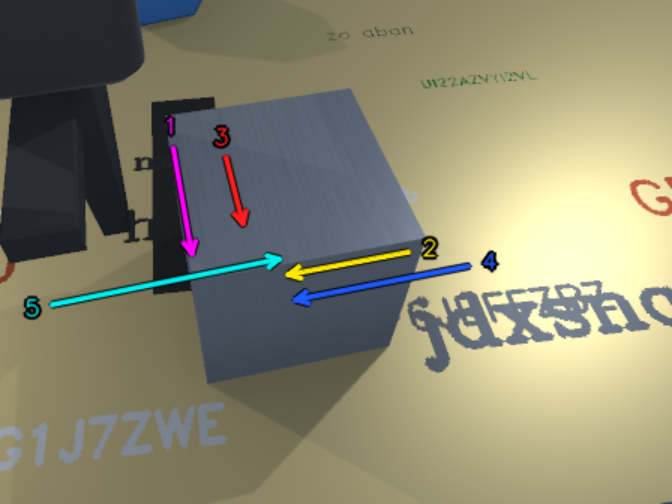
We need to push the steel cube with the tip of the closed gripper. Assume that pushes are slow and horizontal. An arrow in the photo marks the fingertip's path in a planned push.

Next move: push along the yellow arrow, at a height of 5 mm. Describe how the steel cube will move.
It slides along with almost no turn.
